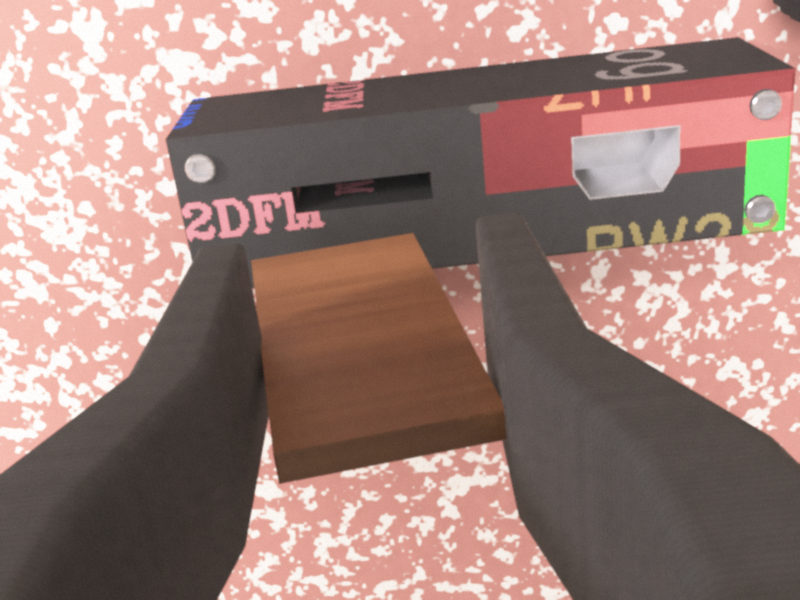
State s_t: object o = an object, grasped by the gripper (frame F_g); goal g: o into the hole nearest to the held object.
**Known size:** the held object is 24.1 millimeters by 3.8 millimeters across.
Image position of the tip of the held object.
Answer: [334, 257]
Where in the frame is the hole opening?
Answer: [362, 193]
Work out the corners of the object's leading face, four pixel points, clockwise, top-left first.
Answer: [251, 259], [412, 232], [415, 255], [255, 283]
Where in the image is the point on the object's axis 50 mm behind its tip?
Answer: [392, 443]
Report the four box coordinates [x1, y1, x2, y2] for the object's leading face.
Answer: [251, 232, 415, 283]
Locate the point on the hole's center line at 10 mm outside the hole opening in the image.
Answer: [361, 212]
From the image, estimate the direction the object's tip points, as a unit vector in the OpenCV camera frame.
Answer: [-0.18, -0.42, 0.89]
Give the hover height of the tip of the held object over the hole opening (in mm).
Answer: 36 mm
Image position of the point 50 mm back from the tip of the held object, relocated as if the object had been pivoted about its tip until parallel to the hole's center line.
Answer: [317, 449]
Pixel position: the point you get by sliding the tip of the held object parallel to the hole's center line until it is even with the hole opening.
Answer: [341, 181]
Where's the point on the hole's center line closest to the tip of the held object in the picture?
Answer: [360, 271]
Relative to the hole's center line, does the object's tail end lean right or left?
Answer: Right
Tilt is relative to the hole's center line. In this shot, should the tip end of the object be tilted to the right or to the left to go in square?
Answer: It should be tilted to the right.
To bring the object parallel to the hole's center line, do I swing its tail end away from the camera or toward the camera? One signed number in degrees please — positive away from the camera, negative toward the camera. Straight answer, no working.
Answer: 0.8
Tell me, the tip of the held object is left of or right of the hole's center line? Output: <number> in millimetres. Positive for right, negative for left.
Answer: -4
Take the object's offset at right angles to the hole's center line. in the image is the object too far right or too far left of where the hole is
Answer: too far left
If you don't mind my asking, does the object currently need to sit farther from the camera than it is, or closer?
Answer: farther
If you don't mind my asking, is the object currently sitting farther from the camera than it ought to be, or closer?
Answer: closer
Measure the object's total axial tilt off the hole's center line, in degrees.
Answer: 8.8 deg
